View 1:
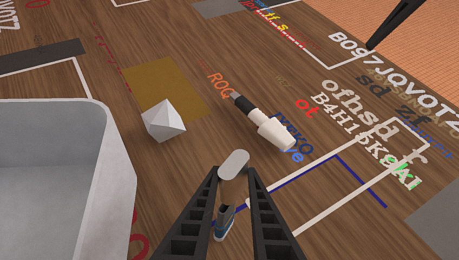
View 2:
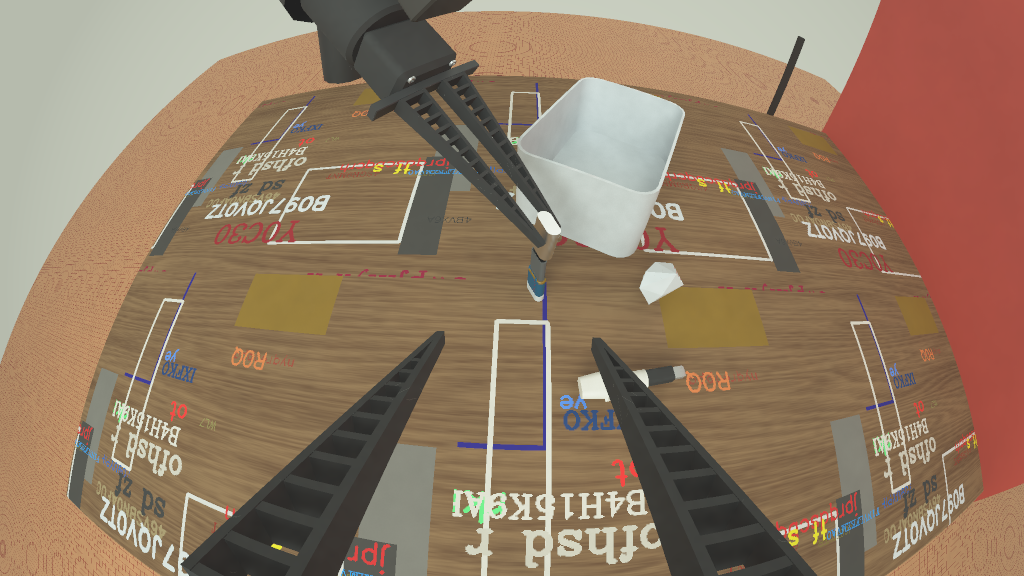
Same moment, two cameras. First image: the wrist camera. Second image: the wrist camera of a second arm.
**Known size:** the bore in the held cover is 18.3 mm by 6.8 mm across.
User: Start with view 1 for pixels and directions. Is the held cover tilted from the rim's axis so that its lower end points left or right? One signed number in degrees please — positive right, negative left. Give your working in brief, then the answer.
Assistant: Lower end at [234, 190]
20 mm back along its center line: [233, 168]
If it were straight, that would be at [237, 172]
The difference has a component of 4.0 px left
At about 1.99 px/mm, that's 4.0 / 1.99 = 2.0 mm
Its top leans asin(2.0 / 20) = 6° that way, so its lower end points right
So: +6
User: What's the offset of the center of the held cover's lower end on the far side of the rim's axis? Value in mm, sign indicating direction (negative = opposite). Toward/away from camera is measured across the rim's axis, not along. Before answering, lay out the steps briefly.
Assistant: View 1: lower end at [234, 190], rim at [227, 202]
View 2: lower end at [541, 248], rim at [539, 254]
Let g be the gap along the axis, d the offset away from view 1's camera, and s the offset to the right in view 1
s ≈ 2.8 mm
In view 1 it looks 7.2 mm out along the axis: 0.41 g + 0.91 d - 0.02 s = 7.2
In view 2 it looks 4.1 mm out along the axis: 0.63 g - 0.44 d - 0.64 s = 4.1
Solving: g = 11.3 mm, d = 2.9 mm
So: +2.9
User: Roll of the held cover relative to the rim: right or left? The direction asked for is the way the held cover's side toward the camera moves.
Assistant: left
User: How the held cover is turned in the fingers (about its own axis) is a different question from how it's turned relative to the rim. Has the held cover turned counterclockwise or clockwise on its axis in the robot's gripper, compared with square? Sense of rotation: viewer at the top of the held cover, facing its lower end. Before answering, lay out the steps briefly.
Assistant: Across its lower end, its midline runs from [227, 186] to [241, 194]
Square in the fingers, that would run from [225, 189] to [242, 190]
So it's rolled about 32° clockwise
So: clockwise
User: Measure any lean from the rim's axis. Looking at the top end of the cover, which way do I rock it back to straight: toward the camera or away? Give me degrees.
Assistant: Toward the camera, 5°
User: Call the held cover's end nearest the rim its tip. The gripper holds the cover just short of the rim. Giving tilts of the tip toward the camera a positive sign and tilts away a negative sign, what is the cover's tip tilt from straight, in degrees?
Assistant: +5°
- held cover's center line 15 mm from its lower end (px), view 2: [545, 233]
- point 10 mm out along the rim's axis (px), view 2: [540, 245]
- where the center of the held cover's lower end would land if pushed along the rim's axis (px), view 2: [539, 259]
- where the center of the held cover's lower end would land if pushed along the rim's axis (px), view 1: [232, 198]
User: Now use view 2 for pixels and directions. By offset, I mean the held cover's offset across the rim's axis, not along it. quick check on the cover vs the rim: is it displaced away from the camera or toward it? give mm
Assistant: toward the camera, 3.9 mm
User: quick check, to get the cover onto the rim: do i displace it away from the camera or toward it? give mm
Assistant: away from the camera, 3.9 mm
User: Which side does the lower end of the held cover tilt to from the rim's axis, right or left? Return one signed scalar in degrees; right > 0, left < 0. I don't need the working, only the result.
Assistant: -7
